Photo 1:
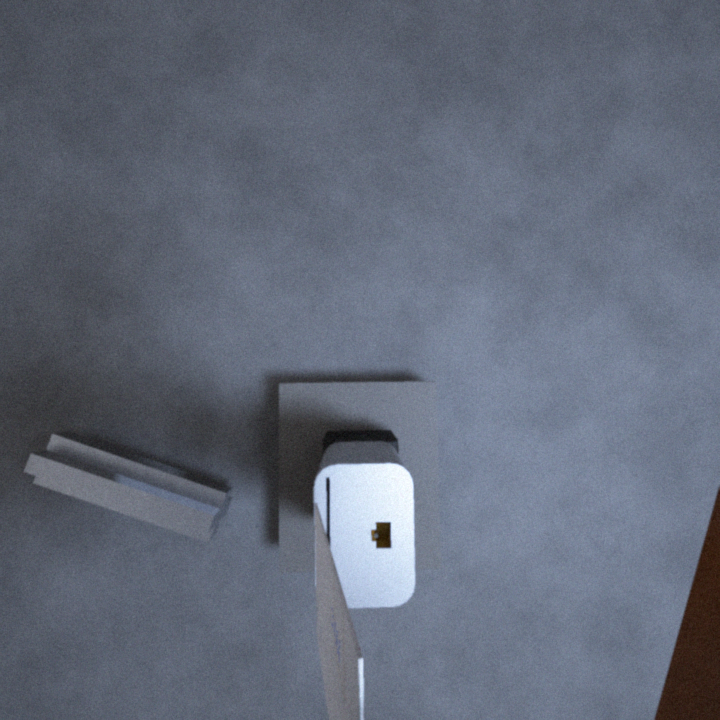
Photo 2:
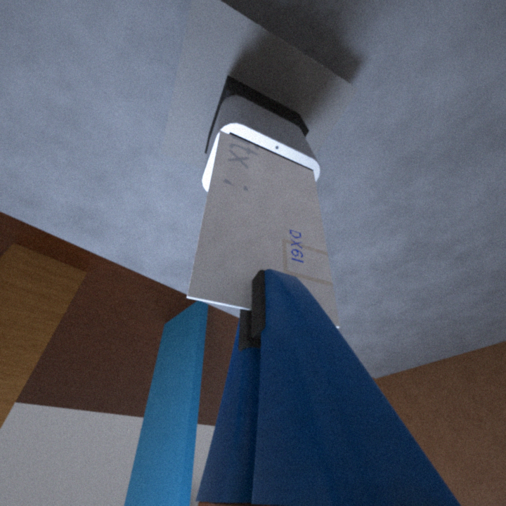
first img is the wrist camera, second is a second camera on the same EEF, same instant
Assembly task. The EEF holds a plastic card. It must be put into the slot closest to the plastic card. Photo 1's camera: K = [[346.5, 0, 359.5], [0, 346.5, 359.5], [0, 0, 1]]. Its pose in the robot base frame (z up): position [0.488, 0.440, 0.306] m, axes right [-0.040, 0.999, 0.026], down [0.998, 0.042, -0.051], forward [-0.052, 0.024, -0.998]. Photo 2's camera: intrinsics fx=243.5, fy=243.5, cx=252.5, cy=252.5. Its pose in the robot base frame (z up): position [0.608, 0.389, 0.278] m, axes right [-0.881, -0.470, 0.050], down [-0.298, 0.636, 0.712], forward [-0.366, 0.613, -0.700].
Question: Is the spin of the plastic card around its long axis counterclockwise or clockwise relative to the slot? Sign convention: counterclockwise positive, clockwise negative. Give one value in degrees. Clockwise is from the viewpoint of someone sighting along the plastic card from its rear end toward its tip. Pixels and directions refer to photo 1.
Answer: 0
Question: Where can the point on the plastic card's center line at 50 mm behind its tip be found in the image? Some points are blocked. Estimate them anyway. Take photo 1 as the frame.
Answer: (334, 658)
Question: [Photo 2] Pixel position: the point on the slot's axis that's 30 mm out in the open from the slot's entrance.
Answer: (280, 179)
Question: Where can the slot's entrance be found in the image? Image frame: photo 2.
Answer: (273, 153)
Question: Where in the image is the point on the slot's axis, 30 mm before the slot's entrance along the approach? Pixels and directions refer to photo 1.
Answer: (323, 572)
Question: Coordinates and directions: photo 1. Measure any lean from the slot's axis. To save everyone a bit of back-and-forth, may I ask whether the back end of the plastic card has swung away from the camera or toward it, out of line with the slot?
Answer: Toward
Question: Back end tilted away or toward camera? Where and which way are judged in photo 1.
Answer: toward
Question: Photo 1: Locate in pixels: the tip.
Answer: (316, 567)
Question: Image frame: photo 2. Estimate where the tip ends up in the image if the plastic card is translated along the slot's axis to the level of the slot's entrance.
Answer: (267, 142)
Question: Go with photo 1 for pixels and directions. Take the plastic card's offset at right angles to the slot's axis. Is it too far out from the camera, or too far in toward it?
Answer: Too far out from the camera, 7.0 mm.
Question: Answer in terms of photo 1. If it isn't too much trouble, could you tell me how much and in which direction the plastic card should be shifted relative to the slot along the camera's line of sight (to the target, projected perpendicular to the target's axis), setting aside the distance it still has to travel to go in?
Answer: 7.0 mm toward the camera
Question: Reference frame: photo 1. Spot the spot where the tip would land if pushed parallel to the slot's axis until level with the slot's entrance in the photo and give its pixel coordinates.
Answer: (319, 550)
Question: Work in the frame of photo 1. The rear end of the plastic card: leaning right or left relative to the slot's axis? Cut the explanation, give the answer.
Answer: right
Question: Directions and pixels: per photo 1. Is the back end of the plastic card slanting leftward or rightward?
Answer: It slants rightward.
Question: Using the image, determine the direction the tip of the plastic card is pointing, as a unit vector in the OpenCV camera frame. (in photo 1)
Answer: [-0.22, 0.06, 0.97]
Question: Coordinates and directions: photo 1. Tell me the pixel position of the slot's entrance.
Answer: (328, 536)
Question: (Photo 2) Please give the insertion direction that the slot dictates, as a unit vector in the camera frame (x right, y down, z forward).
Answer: [-0.05, -0.71, 0.70]
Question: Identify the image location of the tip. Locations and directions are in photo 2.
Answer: (269, 152)
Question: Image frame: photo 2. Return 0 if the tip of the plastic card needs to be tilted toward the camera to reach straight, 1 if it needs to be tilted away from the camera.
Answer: 1
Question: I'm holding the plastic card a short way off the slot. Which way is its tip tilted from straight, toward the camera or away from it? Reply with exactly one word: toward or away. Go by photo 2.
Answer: toward
